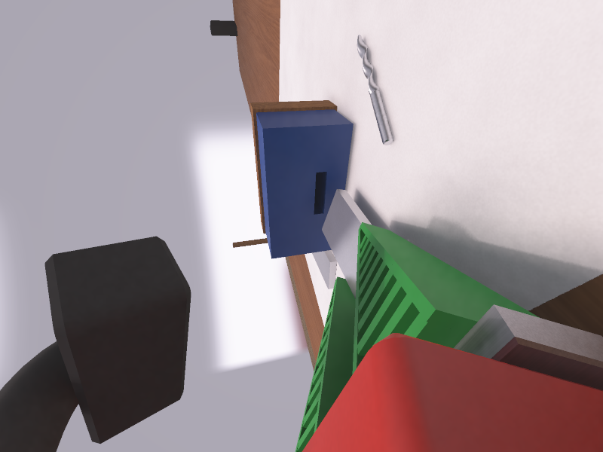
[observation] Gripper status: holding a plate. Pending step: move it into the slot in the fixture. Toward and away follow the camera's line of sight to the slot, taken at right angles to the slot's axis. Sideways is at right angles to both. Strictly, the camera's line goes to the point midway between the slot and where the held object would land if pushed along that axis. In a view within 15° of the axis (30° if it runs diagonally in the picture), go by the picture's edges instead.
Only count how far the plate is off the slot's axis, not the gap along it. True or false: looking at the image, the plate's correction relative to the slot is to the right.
False
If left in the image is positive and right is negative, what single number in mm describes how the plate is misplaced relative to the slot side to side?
-2 mm
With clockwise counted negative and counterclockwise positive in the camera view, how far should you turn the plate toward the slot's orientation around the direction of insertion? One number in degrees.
+15°
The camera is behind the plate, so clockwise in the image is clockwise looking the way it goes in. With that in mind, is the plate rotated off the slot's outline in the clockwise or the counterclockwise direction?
It's rotated off in the clockwise direction.
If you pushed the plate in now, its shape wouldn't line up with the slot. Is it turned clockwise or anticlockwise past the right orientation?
It's turned clockwise past it.
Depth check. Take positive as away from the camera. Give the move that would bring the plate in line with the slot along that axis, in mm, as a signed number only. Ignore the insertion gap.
-6
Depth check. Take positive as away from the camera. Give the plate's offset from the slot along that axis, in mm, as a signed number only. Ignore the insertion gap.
+6
